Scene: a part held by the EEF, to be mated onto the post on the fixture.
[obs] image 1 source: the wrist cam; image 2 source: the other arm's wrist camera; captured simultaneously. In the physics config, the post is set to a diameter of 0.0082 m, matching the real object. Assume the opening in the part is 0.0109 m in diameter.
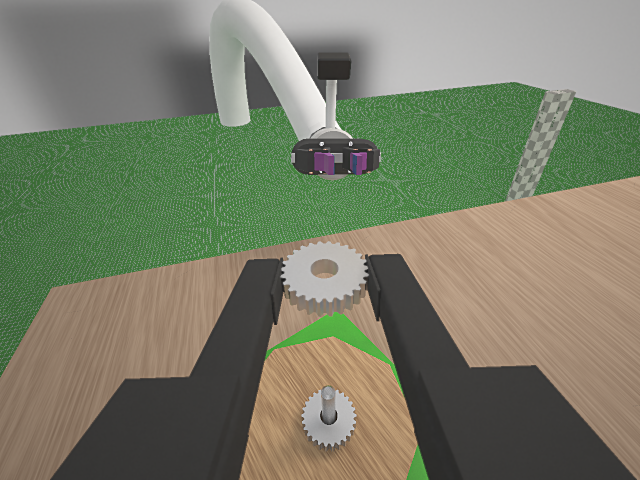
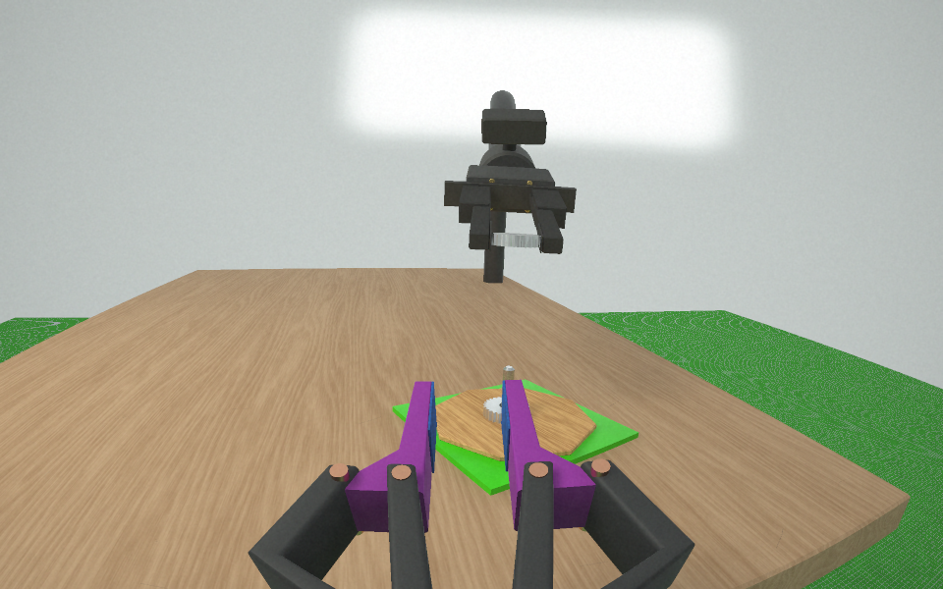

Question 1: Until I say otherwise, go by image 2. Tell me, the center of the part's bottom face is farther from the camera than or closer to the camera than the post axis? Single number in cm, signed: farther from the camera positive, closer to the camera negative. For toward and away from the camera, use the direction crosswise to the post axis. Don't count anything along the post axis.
+0.04
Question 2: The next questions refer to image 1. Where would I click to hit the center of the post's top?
(328, 390)
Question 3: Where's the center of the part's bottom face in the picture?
(324, 282)
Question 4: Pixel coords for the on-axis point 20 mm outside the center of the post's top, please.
(327, 371)
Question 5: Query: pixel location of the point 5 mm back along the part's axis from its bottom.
(324, 273)
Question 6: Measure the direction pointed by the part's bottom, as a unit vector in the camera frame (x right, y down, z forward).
[0.04, 0.80, 0.59]
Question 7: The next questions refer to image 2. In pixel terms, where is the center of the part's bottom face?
(515, 245)
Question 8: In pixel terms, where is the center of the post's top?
(509, 366)
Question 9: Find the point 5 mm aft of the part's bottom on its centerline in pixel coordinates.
(516, 238)
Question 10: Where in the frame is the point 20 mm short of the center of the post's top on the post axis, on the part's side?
(510, 339)
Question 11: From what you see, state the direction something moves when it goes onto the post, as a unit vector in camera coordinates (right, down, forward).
[-0.04, 0.98, 0.20]
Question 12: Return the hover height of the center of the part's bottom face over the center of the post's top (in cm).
8.59
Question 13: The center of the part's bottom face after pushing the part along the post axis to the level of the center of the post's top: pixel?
(509, 366)
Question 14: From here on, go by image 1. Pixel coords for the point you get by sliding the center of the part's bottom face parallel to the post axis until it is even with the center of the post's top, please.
(328, 391)
